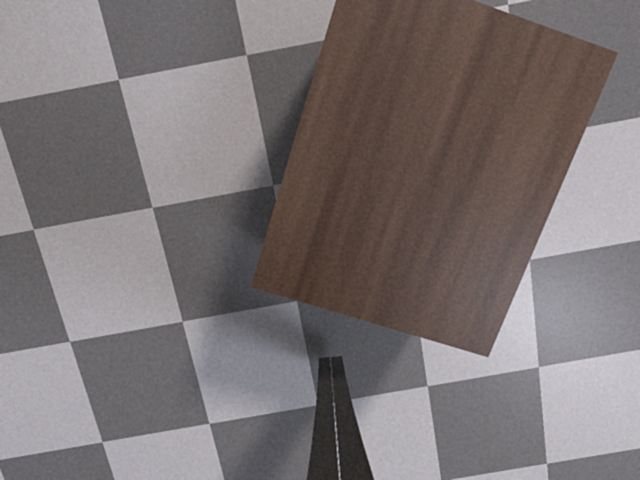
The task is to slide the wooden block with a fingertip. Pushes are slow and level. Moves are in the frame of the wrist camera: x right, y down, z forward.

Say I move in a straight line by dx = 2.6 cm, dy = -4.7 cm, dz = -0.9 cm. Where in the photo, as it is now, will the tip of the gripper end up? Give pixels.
(417, 217)

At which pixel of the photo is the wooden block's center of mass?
(404, 172)

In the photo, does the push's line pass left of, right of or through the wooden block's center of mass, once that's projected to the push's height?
Right of it

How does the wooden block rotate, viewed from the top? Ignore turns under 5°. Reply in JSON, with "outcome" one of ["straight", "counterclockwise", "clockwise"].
{"outcome": "counterclockwise"}

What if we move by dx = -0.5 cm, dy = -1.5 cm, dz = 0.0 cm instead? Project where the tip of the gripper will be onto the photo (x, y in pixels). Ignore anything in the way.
(316, 320)
